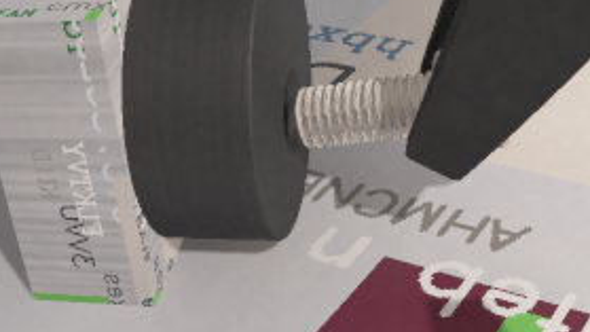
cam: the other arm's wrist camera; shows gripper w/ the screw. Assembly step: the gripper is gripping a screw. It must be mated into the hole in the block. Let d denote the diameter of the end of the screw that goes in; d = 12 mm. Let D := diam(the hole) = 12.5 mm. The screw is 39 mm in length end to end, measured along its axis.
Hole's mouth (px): [292, 111]
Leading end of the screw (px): [305, 118]
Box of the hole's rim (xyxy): [285, 78, 298, 145]
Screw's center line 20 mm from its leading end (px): [407, 106]
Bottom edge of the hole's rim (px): [292, 145]
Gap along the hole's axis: 2.3 mm
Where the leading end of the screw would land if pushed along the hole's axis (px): [293, 118]

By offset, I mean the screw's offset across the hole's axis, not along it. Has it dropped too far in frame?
Yes

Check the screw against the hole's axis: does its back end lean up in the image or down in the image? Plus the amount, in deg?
Up, 6.3 degrees

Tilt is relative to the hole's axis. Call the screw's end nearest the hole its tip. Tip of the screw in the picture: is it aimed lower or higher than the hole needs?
lower

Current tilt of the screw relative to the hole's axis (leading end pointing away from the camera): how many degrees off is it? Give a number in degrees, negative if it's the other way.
10.2
